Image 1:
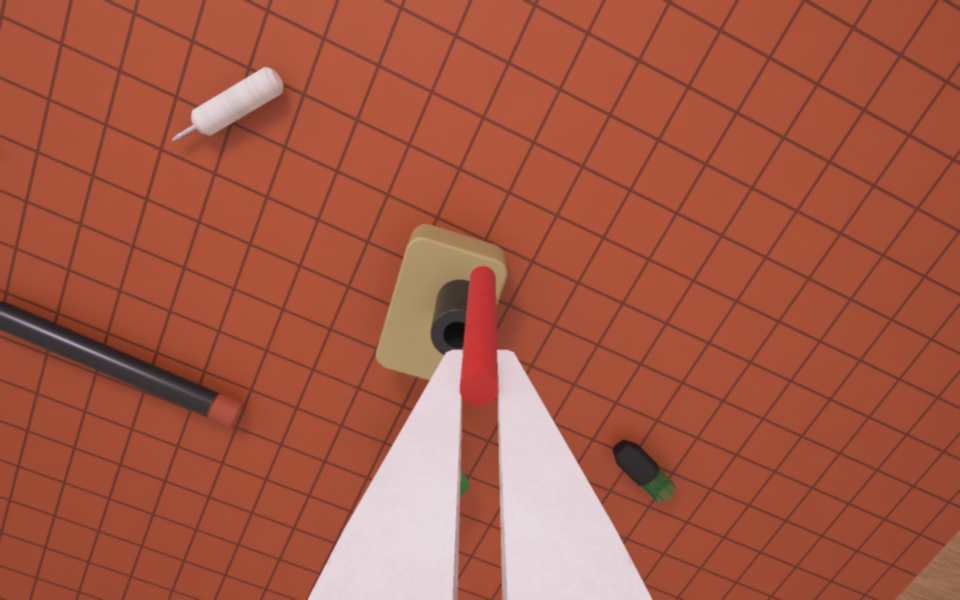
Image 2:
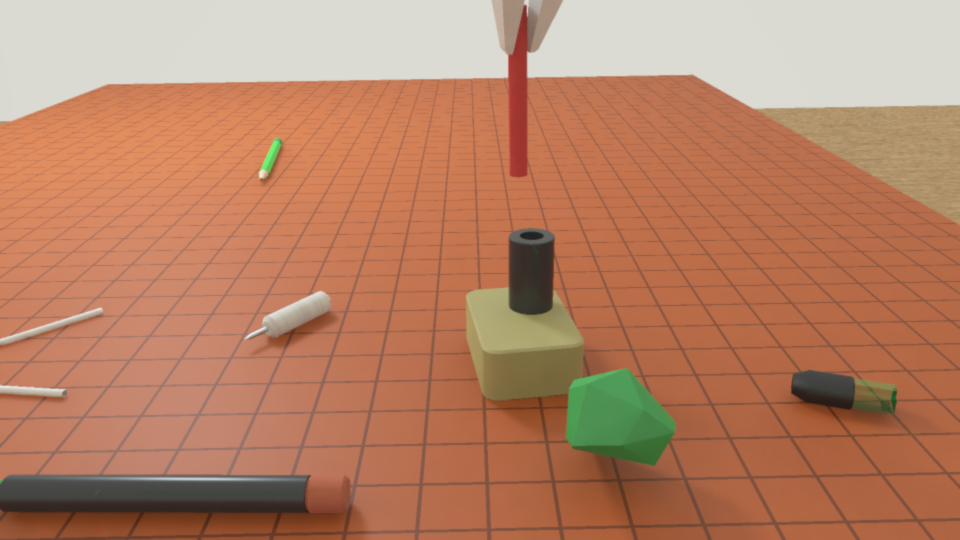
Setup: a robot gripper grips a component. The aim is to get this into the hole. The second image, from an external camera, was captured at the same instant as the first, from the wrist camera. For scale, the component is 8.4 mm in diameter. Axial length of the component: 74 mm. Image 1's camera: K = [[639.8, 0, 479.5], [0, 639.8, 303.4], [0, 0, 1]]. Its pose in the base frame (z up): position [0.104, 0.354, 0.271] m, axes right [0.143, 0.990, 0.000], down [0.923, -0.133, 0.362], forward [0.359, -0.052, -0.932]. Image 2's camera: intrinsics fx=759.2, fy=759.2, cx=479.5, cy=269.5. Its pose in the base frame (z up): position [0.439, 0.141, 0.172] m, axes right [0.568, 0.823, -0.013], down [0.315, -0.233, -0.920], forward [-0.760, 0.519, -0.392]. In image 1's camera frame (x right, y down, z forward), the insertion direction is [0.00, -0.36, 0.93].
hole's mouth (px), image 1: (457, 334)
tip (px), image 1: (482, 278)
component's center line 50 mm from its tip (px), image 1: (480, 343)
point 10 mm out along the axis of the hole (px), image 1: (456, 346)
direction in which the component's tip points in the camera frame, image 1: [0.02, -0.36, 0.93]
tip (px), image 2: (518, 174)
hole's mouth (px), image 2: (531, 235)
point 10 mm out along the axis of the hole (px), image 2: (532, 213)
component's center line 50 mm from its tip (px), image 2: (517, 62)
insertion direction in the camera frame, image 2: [0.01, 0.92, 0.39]
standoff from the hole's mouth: 19 mm
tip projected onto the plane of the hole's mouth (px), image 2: (518, 213)
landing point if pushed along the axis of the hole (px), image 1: (482, 260)
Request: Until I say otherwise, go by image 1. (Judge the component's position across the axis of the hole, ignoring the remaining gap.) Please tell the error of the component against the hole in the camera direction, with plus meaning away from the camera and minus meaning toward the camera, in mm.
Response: -29 mm
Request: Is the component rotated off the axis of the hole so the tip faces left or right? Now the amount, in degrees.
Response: right, 1°
